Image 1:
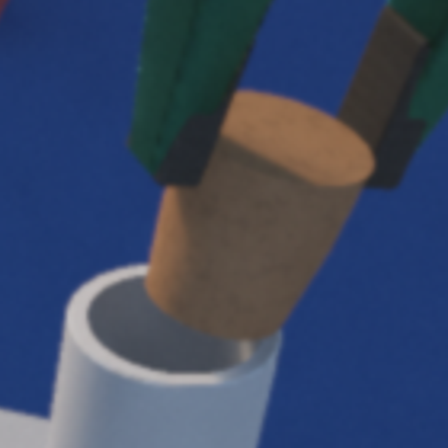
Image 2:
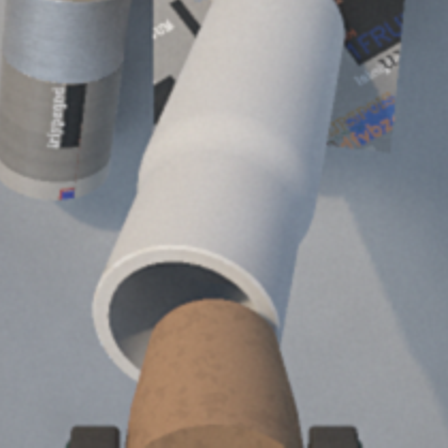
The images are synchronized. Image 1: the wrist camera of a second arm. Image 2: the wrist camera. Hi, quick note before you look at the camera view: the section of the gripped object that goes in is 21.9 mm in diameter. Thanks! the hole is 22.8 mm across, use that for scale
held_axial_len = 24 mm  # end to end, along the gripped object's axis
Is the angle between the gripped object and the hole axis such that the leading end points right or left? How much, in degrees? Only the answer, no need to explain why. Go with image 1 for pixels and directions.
9° left
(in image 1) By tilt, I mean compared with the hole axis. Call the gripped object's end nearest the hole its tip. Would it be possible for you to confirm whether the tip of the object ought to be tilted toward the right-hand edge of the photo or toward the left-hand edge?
It ought to be tilted toward the right-hand edge.
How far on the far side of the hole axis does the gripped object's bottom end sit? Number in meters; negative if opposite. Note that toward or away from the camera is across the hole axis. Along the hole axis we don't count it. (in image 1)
+0.002
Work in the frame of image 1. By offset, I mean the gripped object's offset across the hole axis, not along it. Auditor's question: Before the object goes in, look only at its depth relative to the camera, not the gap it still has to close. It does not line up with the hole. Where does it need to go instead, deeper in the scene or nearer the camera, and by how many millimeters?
Nearer the camera, 2 mm
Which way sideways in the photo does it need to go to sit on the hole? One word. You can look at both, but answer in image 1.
left
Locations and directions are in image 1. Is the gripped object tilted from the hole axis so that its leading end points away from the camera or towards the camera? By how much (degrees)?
5° towards
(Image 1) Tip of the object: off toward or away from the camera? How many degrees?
Toward, 5°
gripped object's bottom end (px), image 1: [214, 299]
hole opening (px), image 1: [174, 322]
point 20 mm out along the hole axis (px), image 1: [199, 193]
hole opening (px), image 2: [184, 327]
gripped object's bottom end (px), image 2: [213, 352]
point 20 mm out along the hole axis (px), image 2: [152, 434]
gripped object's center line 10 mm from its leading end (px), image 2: [213, 407]
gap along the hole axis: 0.003 m
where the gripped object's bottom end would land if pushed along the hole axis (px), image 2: [217, 336]
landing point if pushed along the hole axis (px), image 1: [210, 320]
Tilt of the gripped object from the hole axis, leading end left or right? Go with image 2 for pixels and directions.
left
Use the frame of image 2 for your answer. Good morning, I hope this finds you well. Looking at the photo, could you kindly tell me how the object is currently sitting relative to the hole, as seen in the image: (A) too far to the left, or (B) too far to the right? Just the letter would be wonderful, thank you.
B
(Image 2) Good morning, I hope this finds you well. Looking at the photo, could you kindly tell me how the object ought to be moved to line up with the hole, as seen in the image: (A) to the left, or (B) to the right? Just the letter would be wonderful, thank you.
A
